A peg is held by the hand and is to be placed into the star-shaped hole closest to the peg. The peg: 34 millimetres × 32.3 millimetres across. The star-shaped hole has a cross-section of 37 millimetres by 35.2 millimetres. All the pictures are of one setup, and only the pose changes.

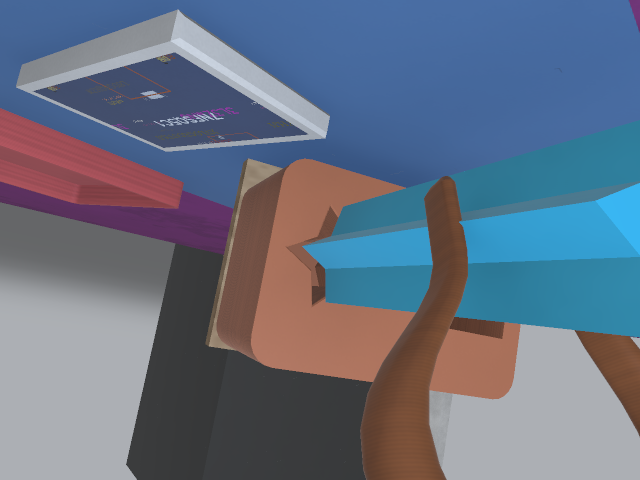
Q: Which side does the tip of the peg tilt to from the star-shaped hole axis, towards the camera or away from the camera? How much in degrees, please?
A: 0°
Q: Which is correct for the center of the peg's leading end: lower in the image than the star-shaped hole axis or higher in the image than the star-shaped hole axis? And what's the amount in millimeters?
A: 0.0 mm
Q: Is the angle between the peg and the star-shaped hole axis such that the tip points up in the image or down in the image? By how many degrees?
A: 0°
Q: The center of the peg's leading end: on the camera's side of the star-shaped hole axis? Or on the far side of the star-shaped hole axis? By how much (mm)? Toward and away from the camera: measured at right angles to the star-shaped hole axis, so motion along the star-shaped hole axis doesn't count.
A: 0.0 mm
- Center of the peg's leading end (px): x=348, y=257

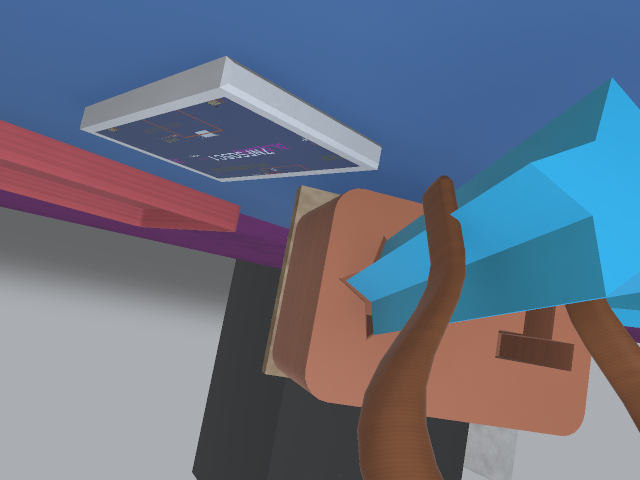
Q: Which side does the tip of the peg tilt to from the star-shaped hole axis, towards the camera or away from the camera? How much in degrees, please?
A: Away, 6°
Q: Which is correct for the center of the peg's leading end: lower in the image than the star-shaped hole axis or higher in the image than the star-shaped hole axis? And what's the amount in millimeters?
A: Lower, 0.3 mm
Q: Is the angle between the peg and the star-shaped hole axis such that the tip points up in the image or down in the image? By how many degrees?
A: Down, 8°
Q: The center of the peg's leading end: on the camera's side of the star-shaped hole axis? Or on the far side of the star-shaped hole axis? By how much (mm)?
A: Far side, 0.1 mm
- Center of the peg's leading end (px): x=394, y=289

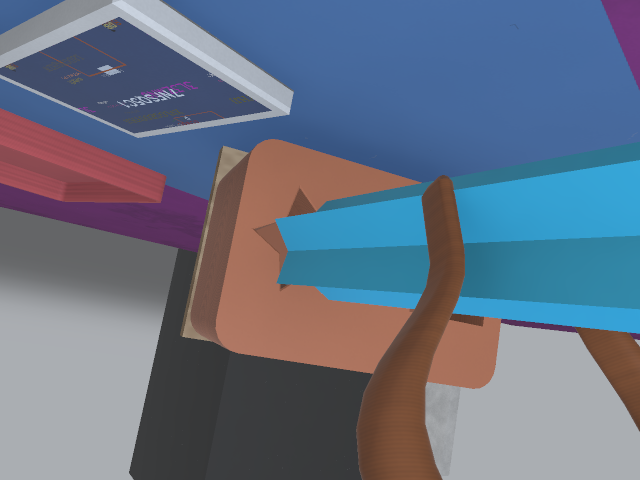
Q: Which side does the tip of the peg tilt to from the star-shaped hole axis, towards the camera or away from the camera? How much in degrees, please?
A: Towards, 9°
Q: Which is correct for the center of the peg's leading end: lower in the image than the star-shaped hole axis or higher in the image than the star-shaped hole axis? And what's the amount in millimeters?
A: Lower, 3.7 mm
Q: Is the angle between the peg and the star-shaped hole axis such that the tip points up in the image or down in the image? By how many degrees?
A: Up, 4°
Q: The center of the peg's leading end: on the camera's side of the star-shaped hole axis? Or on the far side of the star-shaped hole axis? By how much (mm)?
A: Camera's side, 1.8 mm
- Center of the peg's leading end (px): x=313, y=250

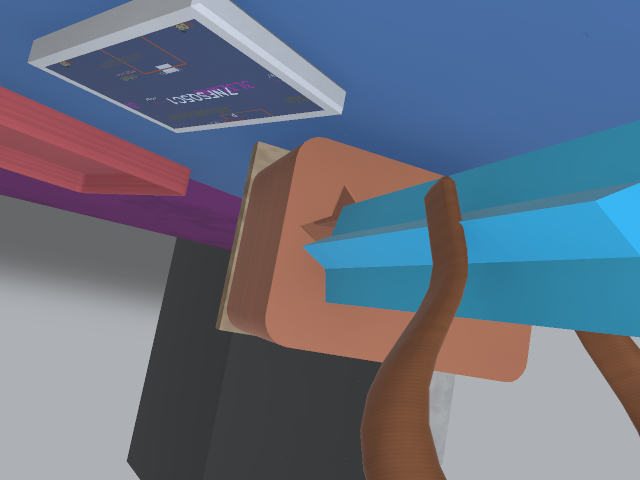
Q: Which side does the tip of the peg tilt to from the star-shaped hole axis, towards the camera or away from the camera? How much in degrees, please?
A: 0°
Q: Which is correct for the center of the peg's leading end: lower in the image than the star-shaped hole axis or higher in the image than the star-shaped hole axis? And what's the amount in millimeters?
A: Lower, 6.8 mm
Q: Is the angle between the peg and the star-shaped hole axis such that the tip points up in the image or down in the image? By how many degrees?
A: 0°
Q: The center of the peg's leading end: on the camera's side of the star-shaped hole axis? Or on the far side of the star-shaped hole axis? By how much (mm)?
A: Camera's side, 4.7 mm
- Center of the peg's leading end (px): x=348, y=257
